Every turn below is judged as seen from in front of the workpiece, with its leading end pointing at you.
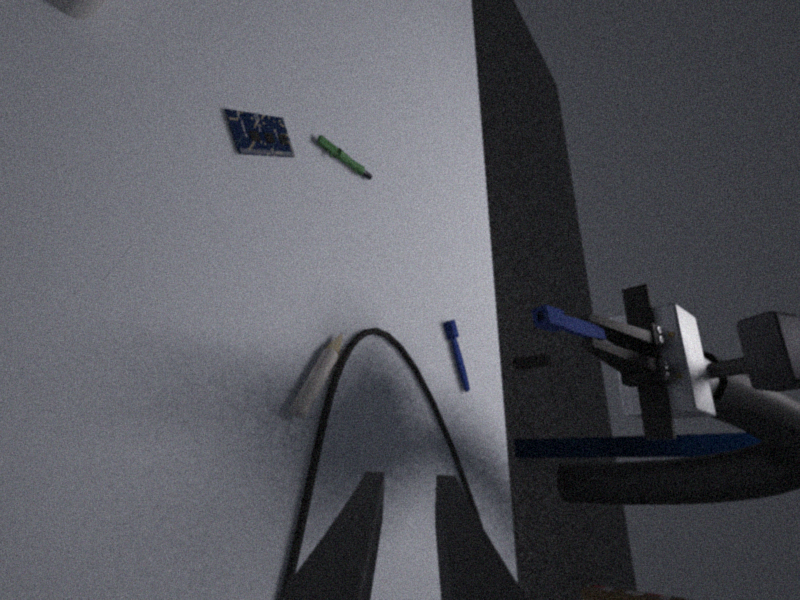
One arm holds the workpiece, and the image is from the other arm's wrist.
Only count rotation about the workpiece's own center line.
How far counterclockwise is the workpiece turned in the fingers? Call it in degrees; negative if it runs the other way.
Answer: 6

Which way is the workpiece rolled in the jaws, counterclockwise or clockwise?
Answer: Counterclockwise
